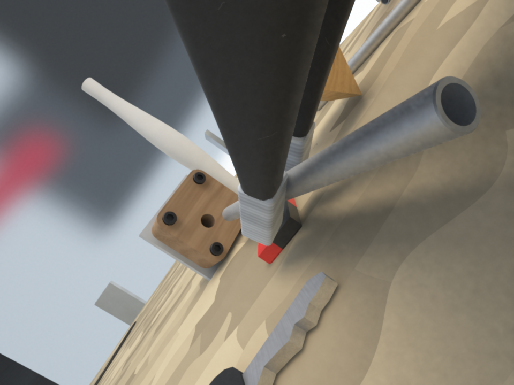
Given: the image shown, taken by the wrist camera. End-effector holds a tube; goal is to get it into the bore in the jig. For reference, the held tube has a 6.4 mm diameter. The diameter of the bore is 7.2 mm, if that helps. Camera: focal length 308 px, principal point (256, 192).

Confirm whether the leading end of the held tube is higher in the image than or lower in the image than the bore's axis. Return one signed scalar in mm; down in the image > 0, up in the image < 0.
2.3

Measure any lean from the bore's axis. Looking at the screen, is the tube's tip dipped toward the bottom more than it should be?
No

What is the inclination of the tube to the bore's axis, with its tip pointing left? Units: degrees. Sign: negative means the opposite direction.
-7

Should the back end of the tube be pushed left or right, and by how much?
Right, 7°

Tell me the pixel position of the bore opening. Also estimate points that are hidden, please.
(207, 220)

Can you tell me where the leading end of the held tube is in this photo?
(229, 214)

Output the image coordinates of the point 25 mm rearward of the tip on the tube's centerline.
(243, 207)

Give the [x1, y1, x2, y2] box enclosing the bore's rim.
[200, 213, 214, 227]

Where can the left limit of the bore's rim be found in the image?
(200, 219)

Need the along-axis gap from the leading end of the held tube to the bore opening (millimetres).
17.9

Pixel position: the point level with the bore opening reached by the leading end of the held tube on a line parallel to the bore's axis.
(216, 226)
